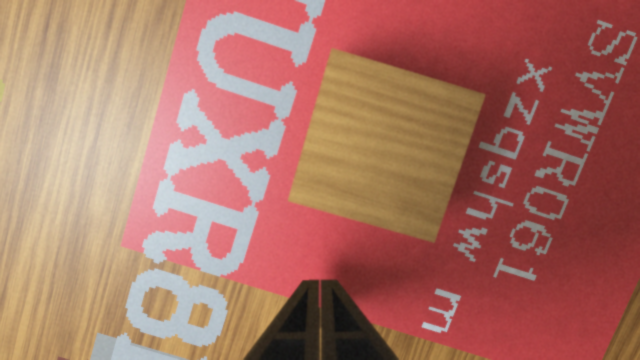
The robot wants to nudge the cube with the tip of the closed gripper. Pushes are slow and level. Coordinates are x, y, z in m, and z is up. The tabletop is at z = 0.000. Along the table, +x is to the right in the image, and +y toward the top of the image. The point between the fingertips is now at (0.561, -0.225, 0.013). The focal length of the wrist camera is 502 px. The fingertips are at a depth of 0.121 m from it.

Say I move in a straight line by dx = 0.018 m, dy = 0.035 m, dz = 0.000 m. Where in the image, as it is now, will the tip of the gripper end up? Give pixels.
(399, 162)

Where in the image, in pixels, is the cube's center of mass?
(375, 140)

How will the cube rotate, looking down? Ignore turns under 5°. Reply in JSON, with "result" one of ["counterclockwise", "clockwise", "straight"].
{"result": "counterclockwise"}

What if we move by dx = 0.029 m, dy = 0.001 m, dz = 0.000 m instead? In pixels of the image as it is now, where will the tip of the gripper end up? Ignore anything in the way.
(441, 300)
